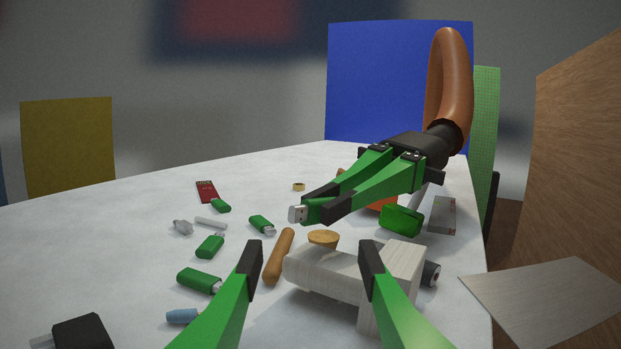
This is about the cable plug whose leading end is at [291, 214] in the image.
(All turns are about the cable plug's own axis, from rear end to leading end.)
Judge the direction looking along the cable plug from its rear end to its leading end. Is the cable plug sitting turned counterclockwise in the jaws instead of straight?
no

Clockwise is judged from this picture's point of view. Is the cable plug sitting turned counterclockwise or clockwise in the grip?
counterclockwise

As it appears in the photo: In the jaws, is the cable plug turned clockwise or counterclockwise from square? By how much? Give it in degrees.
counterclockwise, 7°
